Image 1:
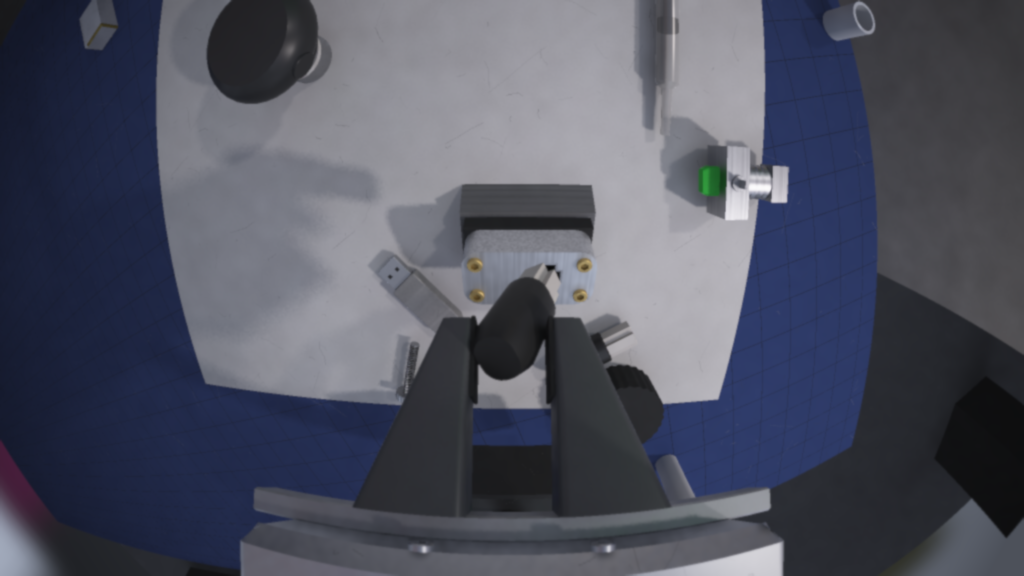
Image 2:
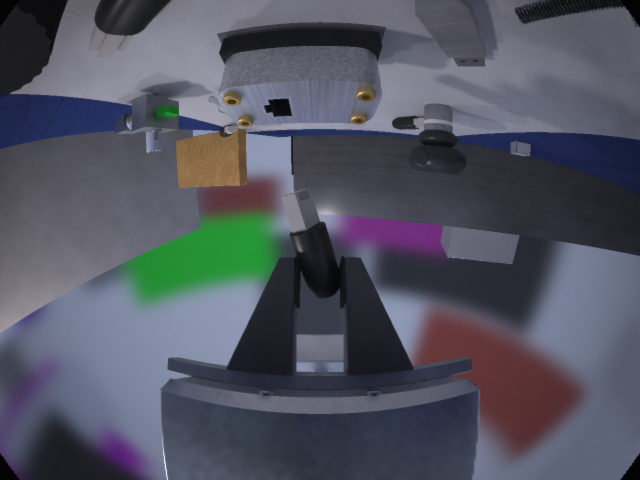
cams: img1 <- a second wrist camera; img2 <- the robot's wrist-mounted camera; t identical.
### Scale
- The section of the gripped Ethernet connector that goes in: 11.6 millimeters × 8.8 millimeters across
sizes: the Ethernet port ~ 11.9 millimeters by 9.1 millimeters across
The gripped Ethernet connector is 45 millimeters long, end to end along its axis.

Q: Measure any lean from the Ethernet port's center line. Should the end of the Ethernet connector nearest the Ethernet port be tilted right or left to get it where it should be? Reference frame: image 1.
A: left
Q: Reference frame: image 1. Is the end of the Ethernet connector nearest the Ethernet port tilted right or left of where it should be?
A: right
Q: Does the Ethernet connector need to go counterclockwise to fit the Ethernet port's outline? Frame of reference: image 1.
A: No
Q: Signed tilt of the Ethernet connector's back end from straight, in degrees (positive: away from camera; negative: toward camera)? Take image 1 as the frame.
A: -18°
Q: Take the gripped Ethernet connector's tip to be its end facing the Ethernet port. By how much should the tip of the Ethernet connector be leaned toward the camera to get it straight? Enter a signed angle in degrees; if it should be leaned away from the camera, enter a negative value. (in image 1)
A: 18°
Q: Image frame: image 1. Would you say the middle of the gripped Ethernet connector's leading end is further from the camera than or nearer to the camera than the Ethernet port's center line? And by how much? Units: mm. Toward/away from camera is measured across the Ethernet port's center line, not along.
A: nearer, 19.6 mm
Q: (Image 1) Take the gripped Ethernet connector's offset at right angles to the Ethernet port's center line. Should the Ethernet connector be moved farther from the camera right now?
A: Yes
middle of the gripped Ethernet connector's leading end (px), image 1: [542, 281]
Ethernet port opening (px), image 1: [546, 276]
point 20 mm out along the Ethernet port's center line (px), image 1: [549, 311]
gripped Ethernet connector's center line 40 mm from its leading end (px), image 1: [503, 348]
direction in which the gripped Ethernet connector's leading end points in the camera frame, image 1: [0.29, -0.40, 0.87]
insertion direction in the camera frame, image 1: [0.00, -0.65, 0.76]
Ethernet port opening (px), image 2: [280, 108]
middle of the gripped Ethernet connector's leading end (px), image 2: [295, 191]
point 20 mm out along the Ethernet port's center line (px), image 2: [277, 159]
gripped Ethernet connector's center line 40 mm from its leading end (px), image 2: [324, 282]
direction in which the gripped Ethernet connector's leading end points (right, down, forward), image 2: [-0.29, -0.93, -0.24]
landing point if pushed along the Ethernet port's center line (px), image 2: [297, 131]
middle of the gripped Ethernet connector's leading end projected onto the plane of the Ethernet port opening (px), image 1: [537, 236]
